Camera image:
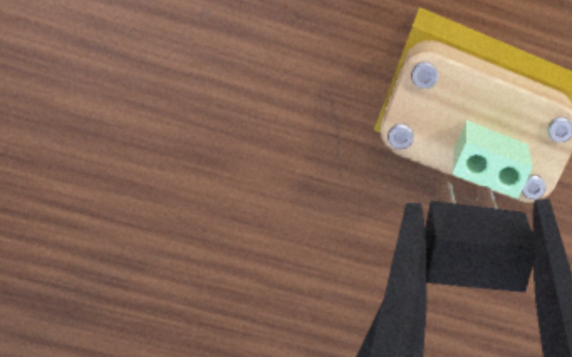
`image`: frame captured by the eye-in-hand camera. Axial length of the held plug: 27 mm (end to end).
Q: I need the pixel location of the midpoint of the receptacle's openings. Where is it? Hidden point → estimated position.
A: (492, 171)

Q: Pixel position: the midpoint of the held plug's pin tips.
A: (464, 190)

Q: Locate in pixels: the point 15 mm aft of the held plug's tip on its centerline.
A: (473, 228)

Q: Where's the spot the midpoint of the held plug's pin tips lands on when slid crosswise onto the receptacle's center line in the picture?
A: (496, 221)

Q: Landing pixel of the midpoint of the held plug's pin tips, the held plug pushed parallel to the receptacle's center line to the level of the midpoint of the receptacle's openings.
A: (464, 143)

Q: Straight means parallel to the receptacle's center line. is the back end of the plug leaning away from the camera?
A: yes

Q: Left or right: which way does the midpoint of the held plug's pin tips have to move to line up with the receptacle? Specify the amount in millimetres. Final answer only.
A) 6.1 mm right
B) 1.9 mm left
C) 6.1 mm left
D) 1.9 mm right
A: A

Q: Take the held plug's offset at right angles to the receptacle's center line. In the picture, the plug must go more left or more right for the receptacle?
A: More right

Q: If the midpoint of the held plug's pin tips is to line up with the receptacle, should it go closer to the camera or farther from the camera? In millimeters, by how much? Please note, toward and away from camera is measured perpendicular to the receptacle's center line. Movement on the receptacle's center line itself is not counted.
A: 6.9 mm farther

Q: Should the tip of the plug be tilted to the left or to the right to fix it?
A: The tip should be tilted to the right.

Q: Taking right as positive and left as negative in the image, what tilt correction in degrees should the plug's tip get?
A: 6°

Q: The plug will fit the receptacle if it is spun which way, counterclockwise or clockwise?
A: clockwise

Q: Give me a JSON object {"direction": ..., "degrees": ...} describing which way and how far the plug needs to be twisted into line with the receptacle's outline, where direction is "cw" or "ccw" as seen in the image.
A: {"direction": "cw", "degrees": 11}

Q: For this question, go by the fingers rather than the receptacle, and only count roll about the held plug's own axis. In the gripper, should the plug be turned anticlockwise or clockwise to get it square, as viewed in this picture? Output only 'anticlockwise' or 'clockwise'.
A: anticlockwise
